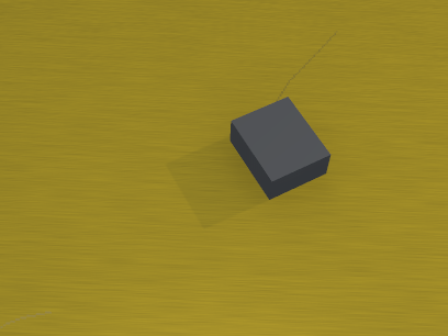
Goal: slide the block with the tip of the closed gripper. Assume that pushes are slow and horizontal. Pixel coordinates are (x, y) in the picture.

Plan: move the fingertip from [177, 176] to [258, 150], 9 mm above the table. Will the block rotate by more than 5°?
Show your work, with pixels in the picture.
In the picture, it goes mostly right.
The center of mass is at [278, 147]. Projected to the push's height, it's at [279, 143].
The push's line passes through the center of mass.
Pushing right, through the center of mass, slides it with almost no turn.
Answer: No.
